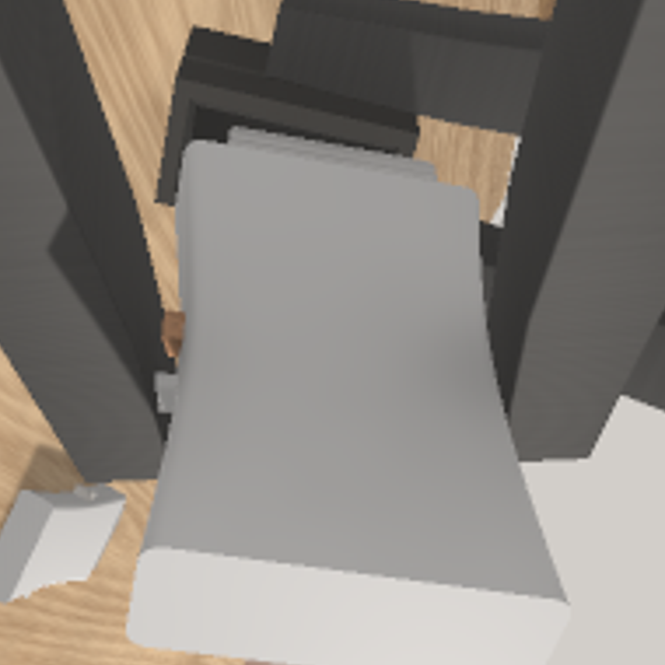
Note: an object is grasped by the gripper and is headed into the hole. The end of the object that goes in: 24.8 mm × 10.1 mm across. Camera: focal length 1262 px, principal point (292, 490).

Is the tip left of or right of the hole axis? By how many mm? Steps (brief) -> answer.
Tip at (324, 179), hole at (284, 169)
Gap along the axis ≈ 10.9 mm
Pushed straight in, it lands at (325, 146)
Its miss has a component of 39.4 px right
Scale that way ≈ 7.72 px/mm
Offset = 39.4 / 7.72 = 5.1 mm
=> 5.1 mm right
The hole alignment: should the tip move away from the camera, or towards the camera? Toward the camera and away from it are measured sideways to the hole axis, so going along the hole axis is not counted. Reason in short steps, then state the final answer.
Tip at (324, 179), hole at (284, 169)
Gap along the axis ≈ 10.9 mm
Pushed straight in, it lands at (325, 146)
Its miss has a component of 25.7 px towards the camera
Scale that way ≈ 7.41 px/mm
Offset = 25.7 / 7.41 = 3.5 mm
=> away
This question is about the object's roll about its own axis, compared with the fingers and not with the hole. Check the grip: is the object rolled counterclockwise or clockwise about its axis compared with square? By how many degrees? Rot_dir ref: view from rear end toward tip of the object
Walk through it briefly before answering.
Across its tip, its midline runs from (228, 162) to (417, 196)
Square in the fingers, that would run from (228, 185) to (421, 174)
So it's rolled about 15° clockwise
=> 15° clockwise
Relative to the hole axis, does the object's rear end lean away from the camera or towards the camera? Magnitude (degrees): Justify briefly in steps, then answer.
If it were straight, the object would be seen about 23° from end-on
It's seen about 29° from end-on
Its rear end leans 29 - 23 = 6° away from the camera, so its tip points towards the camera
=> 6° away
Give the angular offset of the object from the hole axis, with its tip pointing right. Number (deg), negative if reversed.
-3
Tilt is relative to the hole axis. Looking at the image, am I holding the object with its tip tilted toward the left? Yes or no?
Yes
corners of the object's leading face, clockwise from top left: (235, 126), (428, 161), (407, 229), (222, 197)
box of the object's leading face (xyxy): [222, 126, 428, 229]
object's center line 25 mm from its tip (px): (330, 296)
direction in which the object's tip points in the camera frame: [-0.01, -0.68, 0.73]
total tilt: 7°
